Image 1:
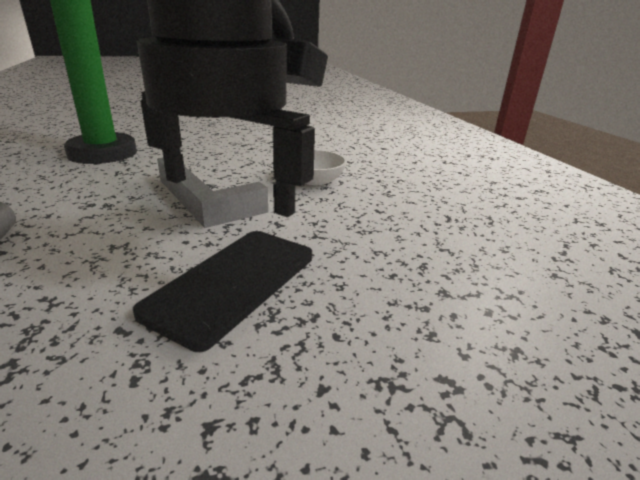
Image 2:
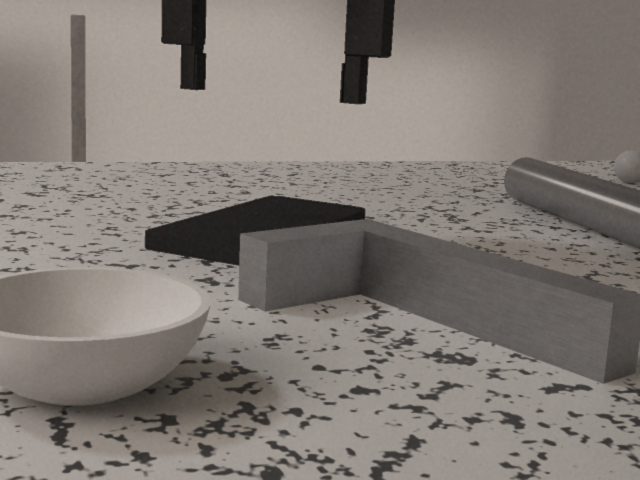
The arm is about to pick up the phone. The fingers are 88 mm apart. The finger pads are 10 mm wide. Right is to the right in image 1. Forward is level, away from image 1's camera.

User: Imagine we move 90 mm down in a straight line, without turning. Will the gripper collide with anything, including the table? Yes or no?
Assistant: Yes
